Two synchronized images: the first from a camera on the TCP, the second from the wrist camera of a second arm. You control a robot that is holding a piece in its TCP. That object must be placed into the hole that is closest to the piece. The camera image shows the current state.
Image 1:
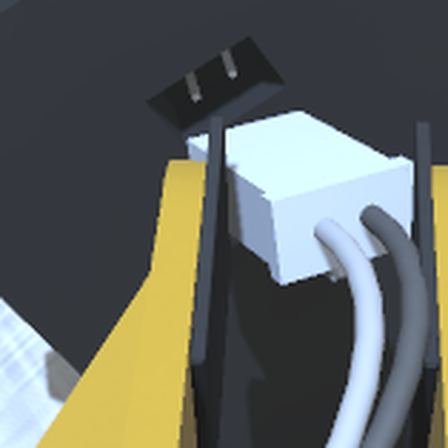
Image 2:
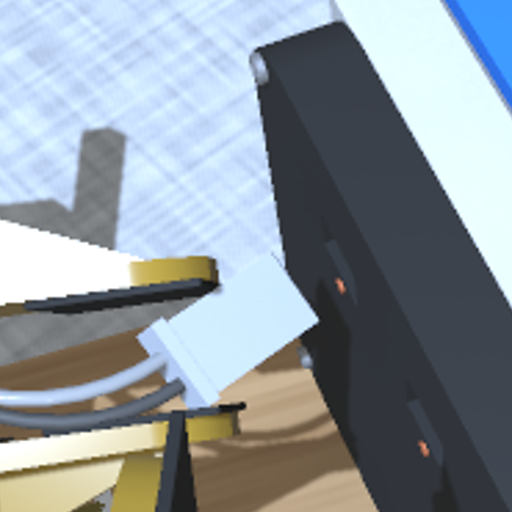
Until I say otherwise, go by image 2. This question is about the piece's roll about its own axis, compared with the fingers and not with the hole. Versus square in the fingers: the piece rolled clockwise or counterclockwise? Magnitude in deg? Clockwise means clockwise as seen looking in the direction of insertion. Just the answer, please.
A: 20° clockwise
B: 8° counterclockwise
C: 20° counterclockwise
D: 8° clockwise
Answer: B
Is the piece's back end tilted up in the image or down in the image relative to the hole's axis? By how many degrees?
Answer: 13° down
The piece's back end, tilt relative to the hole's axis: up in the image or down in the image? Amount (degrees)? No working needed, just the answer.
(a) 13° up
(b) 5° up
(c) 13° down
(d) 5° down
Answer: c
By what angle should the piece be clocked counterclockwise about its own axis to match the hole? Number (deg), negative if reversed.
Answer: 30
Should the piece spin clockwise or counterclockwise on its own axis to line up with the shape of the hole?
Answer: counterclockwise
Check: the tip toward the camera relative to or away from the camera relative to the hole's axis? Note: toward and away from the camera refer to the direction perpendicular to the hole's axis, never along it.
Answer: away
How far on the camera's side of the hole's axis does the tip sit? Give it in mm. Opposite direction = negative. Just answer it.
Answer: -2.4
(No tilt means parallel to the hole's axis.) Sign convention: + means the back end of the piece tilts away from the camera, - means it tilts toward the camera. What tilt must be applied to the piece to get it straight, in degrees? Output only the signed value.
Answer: +17
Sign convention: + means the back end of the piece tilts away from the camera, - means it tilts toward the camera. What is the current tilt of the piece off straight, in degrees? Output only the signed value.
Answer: -17
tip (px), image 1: [247, 158]
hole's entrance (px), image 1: [217, 93]
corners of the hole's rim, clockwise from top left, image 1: [145, 101], [249, 35], [287, 86], [186, 150]
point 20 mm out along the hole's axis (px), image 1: [256, 215]
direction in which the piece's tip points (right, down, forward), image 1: [-0.47, -0.24, 0.85]
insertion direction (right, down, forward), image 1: [-0.25, -0.54, 0.80]
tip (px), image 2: [288, 291]
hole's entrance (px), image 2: [338, 259]
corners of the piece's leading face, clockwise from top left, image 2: [256, 263], [272, 250], [320, 319], [303, 330]
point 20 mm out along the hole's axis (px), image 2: [201, 310]
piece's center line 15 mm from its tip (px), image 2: [204, 349]
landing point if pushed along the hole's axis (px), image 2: [340, 271]
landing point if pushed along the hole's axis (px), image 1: [233, 114]
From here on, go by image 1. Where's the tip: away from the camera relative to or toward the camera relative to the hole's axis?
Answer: away
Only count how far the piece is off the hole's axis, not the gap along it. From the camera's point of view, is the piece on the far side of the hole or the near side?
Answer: The far side
